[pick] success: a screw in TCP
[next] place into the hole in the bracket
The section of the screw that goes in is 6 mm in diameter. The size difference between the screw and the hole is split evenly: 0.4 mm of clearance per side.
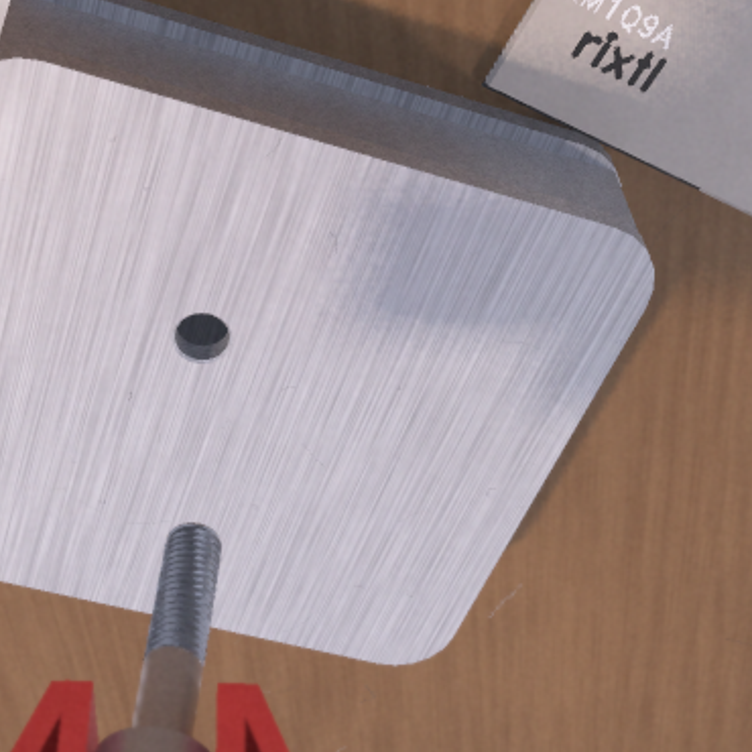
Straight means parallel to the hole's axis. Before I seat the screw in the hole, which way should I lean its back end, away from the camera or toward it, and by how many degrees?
Toward the camera, by 2 degrees.
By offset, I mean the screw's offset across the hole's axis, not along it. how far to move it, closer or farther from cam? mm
farther, 1 mm
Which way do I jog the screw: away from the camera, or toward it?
away
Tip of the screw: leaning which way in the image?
Right
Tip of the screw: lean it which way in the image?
Left
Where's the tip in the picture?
(194, 541)
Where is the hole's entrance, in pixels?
(202, 338)
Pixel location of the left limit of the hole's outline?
(174, 337)
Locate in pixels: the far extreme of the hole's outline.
(201, 361)
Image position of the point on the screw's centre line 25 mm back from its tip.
(162, 726)
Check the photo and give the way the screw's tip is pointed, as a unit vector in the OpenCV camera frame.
[0.10, -0.72, 0.69]
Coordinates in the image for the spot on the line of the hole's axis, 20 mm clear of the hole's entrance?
(198, 436)
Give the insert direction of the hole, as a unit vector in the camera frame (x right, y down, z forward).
[0.01, -0.70, 0.72]
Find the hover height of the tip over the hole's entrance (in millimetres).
40 mm
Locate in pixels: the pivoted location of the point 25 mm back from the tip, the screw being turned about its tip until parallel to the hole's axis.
(188, 721)
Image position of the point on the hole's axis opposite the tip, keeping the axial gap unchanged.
(194, 549)
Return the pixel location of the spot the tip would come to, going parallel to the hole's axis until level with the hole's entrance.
(202, 331)
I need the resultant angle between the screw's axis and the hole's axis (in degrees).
6°
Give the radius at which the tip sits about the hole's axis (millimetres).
1 mm
